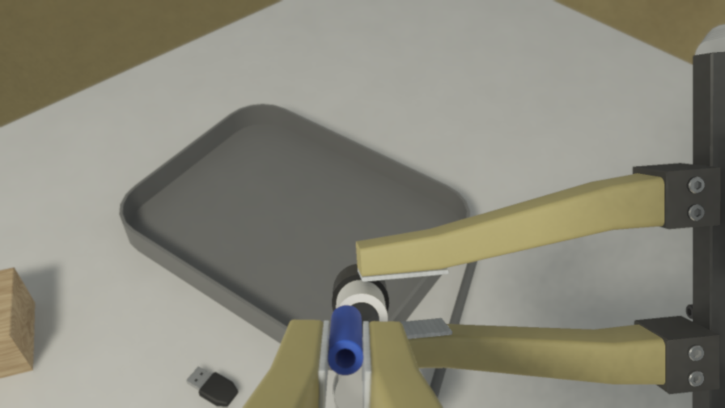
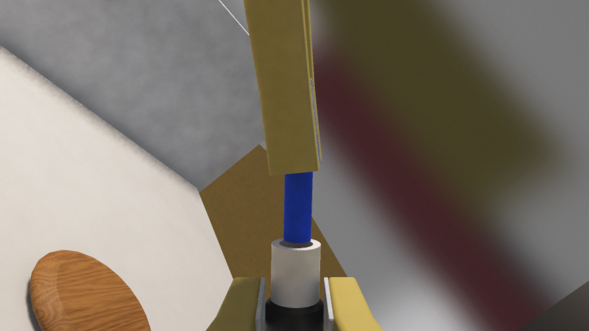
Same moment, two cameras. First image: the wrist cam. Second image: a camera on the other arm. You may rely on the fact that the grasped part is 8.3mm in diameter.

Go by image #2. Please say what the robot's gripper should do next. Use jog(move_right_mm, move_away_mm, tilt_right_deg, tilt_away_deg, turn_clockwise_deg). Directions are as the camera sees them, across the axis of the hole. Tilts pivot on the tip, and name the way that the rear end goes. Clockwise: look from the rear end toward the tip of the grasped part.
jog(-0.3, -4.1, 0, 0, 0)
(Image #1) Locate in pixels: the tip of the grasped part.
[346, 319]
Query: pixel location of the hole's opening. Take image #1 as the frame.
[361, 319]
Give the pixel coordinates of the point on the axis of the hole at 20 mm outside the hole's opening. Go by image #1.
[362, 342]
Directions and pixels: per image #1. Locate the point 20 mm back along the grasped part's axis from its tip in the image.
[345, 342]
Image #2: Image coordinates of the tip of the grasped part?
[297, 239]
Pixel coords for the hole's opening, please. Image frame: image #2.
[296, 243]
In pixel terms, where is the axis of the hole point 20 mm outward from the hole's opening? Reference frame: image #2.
[297, 175]
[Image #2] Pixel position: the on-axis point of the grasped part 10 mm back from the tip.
[297, 206]
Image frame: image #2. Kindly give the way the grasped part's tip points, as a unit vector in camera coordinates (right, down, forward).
[-0.02, 0.99, 0.12]
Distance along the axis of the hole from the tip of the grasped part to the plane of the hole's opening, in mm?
0.2 mm
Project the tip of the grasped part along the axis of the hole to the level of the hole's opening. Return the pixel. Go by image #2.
[297, 239]
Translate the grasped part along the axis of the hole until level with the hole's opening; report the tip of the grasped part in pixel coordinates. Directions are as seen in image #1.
[346, 319]
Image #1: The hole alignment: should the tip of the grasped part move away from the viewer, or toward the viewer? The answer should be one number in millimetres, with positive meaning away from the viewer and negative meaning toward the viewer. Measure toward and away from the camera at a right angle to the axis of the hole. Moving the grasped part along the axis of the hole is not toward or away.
0.1
